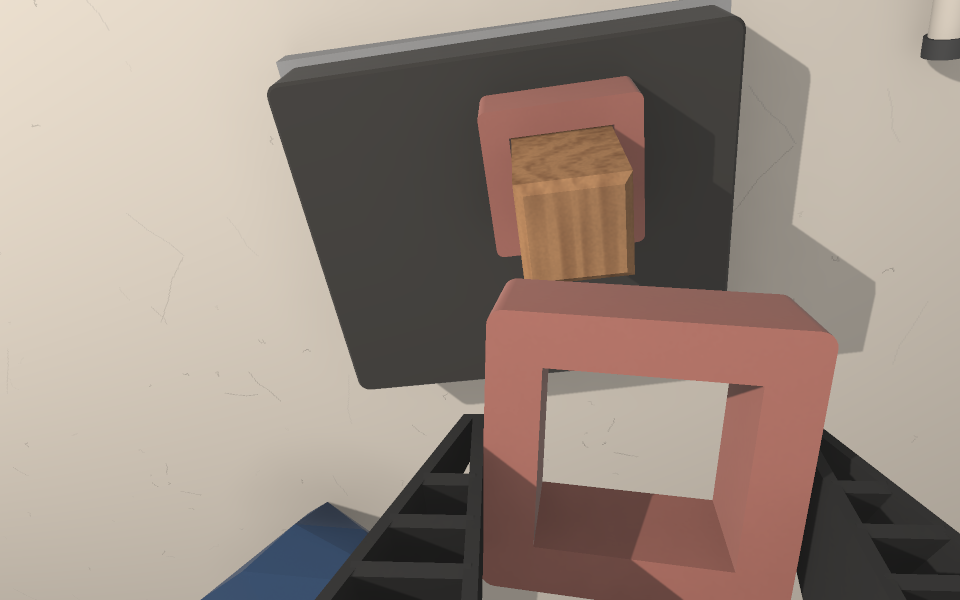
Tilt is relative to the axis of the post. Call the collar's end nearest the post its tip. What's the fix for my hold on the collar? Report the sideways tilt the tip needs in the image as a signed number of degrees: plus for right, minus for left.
-3°
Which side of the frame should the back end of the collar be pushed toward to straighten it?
Right
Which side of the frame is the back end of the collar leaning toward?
Left
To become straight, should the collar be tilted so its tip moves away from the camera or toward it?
It should be tilted so its tip moves toward the camera.
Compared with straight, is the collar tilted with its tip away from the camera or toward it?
It's tilted with its tip away from the camera.
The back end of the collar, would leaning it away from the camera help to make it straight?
Yes
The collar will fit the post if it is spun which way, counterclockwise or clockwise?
counterclockwise
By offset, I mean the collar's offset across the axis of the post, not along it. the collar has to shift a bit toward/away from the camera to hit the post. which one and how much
toward, 5 mm
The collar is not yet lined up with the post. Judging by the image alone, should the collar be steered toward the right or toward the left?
Toward the left
